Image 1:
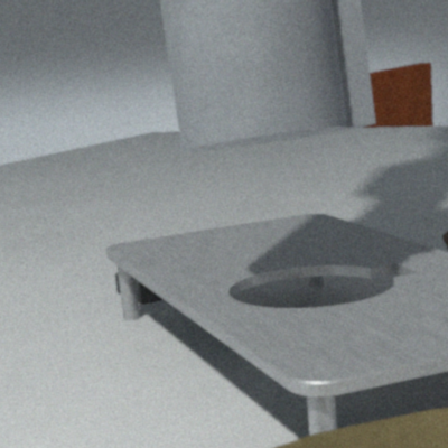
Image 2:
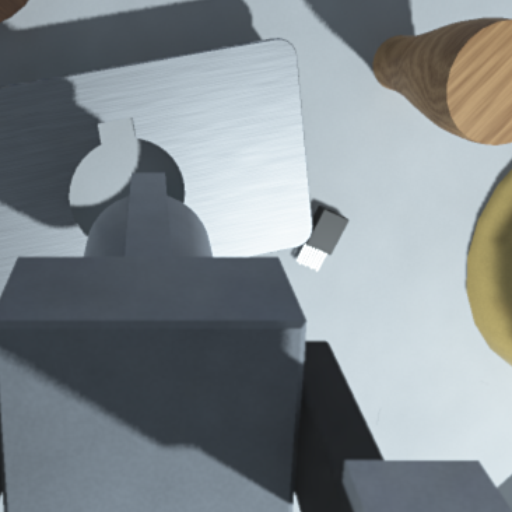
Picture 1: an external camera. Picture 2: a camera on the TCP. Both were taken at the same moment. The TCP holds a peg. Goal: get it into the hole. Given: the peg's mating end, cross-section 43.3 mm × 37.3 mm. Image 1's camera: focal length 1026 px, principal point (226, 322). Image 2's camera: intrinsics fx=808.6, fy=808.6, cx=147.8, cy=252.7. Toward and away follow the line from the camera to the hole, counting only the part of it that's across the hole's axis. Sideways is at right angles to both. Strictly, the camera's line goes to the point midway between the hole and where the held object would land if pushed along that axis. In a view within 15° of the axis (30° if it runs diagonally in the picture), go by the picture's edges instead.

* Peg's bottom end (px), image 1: (264, 139)
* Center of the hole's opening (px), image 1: (311, 285)
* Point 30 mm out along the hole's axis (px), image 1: (302, 157)
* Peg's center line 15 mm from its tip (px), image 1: (255, 71)
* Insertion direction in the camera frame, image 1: [0.09, 0.96, 0.28]
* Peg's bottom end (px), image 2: (148, 253)
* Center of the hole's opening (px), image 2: (127, 195)
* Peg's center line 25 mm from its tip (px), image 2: (148, 285)
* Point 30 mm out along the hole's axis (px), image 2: (142, 220)
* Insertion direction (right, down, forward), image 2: [-0.17, -0.31, 0.94]
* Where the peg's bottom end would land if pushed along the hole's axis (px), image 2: (130, 221)
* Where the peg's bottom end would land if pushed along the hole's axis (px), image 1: (275, 291)
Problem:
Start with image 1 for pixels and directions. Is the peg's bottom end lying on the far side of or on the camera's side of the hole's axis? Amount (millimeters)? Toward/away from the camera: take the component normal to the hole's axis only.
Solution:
3.1 mm to the camera's side
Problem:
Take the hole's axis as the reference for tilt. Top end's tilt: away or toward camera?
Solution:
away
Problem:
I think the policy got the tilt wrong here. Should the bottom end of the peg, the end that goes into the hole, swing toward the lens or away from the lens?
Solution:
away
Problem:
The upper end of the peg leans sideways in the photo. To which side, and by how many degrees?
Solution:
Left, 4°
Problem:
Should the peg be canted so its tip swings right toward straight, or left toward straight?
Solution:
Left
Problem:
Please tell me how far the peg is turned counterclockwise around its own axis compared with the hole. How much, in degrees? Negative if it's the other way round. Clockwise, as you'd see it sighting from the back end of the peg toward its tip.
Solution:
-9
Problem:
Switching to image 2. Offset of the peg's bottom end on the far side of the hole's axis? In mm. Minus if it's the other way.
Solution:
8.3
